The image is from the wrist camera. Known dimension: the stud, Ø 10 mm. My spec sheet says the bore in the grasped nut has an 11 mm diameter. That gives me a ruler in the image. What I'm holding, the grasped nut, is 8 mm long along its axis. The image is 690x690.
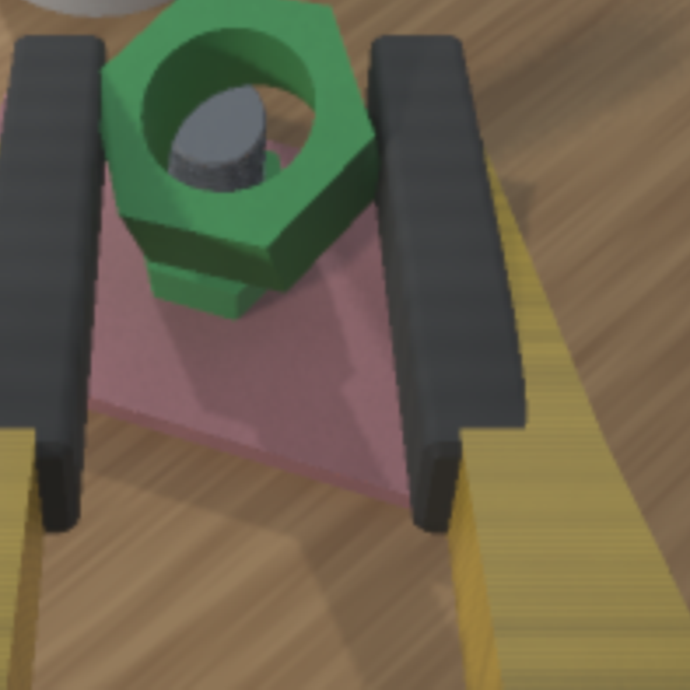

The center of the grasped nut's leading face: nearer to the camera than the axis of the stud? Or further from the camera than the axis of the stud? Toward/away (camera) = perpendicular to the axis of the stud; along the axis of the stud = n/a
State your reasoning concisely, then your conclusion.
Bottom at (249, 161), stud at (214, 116)
Gap along the axis ≈ 34.5 mm
Pushed straight on, it lands at (242, 330)
Its miss has a component of 213.1 px nearer to the camera
Scale that way ≈ 10.78 px/mm
Offset = 213.1 / 10.78 = 19.8 mm
Final answer: nearer

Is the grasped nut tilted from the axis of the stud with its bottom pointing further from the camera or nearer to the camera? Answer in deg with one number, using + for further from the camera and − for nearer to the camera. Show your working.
Bottom at (249, 161)
10 mm back along its center line: (223, 96)
If it were straight, that would be at (252, 93)
The difference has a component of 3.1 px nearer to the camera
At about 14.97 px/mm, that's 3.1 / 14.97 = 0.2 mm
Its top leans asin(0.2 / 10) = 1° that way, so its bottom points further from the camera
Final answer: 1

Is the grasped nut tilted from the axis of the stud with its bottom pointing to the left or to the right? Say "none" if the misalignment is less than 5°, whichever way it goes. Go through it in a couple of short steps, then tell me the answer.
Bottom at (249, 161)
10 mm back along its center line: (223, 96)
If it were straight, that would be at (252, 93)
The difference has a component of 29.3 px to the left
At about 16.47 px/mm, that's 29.3 / 16.47 = 1.8 mm
Its top leans asin(1.8 / 10) = 10° that way, so its bottom points to the right
Final answer: right

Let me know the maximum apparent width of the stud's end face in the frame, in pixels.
103

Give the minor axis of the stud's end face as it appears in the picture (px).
94

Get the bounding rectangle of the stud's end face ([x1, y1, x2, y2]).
[163, 70, 265, 164]
